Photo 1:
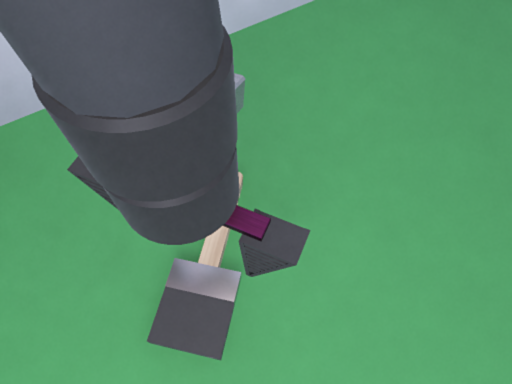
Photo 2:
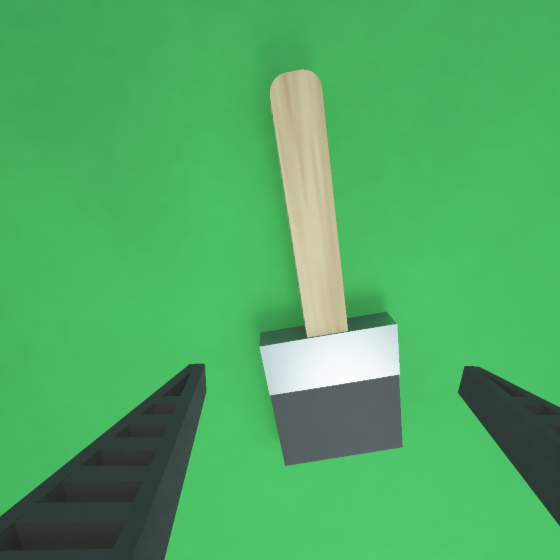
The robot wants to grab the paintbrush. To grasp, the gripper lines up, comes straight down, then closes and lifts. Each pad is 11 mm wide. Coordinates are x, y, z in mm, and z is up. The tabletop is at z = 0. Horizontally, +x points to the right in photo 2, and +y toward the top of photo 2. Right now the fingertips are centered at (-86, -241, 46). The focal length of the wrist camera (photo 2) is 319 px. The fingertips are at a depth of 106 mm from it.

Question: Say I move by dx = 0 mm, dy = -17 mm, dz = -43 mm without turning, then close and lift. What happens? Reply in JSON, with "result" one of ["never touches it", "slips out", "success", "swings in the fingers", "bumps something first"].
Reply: {"result": "success"}
